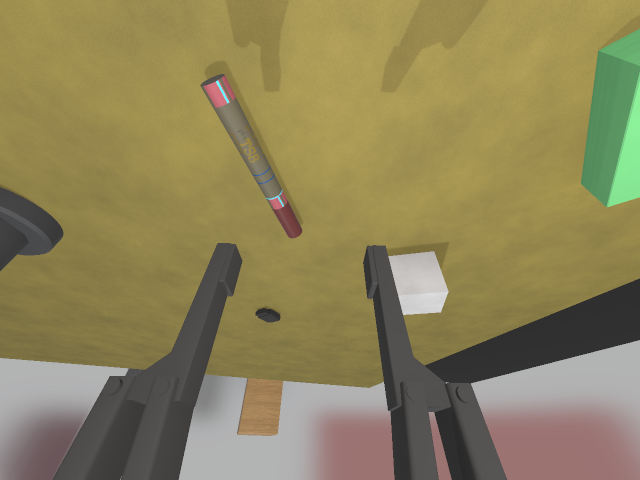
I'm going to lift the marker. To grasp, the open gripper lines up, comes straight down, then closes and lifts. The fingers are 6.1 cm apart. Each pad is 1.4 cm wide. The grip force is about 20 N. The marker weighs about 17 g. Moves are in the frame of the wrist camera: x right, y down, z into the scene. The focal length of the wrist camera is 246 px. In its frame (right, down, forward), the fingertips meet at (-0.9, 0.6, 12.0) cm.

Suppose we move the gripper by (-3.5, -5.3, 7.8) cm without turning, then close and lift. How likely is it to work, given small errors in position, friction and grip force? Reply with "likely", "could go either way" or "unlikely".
unlikely
